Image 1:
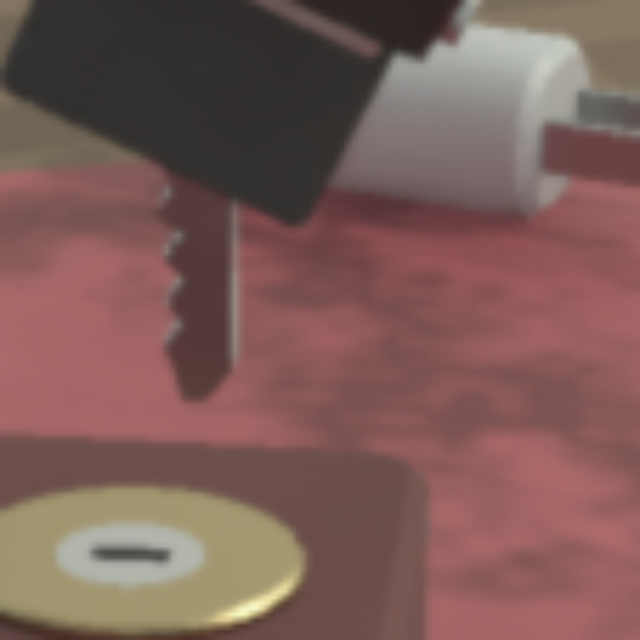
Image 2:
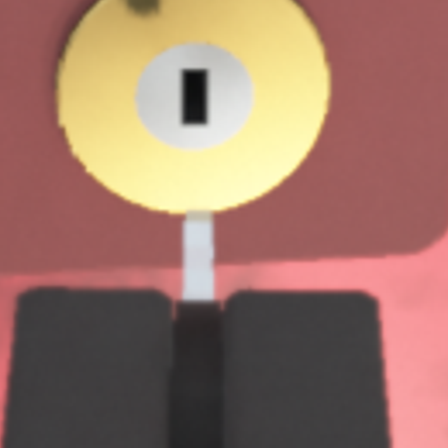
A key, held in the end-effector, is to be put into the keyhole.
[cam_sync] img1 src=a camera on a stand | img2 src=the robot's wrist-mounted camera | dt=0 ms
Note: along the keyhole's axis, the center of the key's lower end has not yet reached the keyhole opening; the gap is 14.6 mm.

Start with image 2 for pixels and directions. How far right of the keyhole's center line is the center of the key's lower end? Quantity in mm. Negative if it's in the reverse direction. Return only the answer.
-1.4

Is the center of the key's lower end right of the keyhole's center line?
no

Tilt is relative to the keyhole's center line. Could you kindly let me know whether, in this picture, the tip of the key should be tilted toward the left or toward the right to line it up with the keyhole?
The tip should be tilted toward the left.

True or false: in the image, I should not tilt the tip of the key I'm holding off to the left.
False

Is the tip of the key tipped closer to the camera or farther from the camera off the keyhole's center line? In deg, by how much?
1° farther

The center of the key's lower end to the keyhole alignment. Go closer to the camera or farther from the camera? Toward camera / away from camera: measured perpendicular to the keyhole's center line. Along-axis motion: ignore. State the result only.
closer

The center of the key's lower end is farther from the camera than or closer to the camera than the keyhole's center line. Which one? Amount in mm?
5.3 mm farther
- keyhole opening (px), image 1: (130, 554)
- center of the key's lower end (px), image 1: (196, 395)
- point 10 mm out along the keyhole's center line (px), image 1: (130, 441)
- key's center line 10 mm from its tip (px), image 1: (195, 282)
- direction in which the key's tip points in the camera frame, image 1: [-0.02, 0.89, 0.46]
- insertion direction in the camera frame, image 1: [-0.03, 0.92, 0.39]
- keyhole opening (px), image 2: (194, 97)
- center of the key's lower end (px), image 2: (198, 216)
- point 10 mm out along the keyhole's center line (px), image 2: (202, 143)
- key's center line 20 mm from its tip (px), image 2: (197, 346)
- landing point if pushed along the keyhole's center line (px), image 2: (188, 144)
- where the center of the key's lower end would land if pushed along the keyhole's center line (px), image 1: (195, 561)

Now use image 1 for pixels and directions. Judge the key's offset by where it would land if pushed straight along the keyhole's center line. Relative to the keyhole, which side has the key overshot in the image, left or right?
Right
